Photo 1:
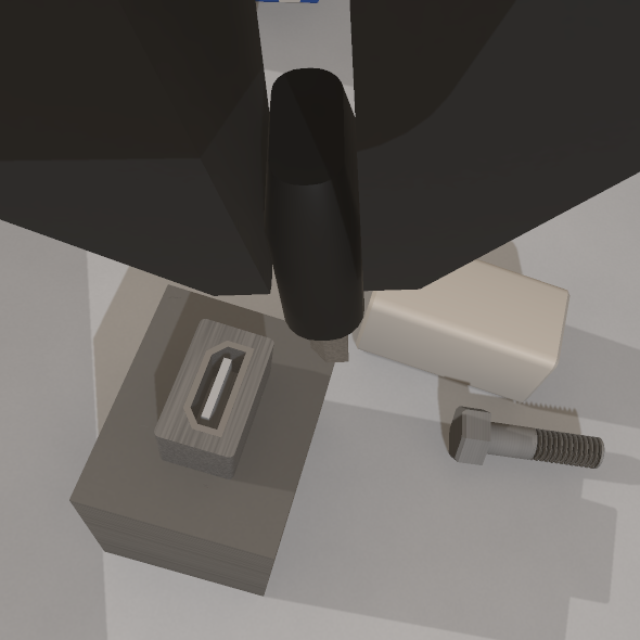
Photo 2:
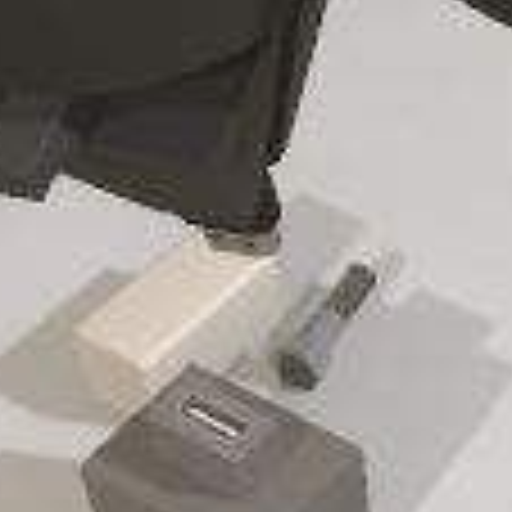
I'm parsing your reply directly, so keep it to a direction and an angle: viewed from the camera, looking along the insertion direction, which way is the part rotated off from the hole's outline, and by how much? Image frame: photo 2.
counterclockwise 16°
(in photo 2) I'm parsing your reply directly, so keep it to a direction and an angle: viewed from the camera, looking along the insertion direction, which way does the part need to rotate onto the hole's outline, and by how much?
clockwise 16°
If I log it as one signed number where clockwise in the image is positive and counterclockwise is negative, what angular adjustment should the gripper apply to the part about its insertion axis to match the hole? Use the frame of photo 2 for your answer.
16°
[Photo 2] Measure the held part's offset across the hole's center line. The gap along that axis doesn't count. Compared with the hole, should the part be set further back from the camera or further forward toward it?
Further forward
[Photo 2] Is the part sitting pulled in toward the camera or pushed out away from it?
Pushed out away from the camera, 9.7 mm.
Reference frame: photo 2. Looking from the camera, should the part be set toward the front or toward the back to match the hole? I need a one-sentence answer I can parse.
It should be set toward the front.
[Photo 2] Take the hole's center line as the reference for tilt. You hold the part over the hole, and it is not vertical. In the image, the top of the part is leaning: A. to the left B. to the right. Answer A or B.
A
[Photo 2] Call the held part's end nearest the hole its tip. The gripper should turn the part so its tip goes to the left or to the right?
So the tip goes to the left.
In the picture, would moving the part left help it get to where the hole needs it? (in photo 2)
Yes
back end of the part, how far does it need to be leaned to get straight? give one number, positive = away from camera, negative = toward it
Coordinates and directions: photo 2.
+8°
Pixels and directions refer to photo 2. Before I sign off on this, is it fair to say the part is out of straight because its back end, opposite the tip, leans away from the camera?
No
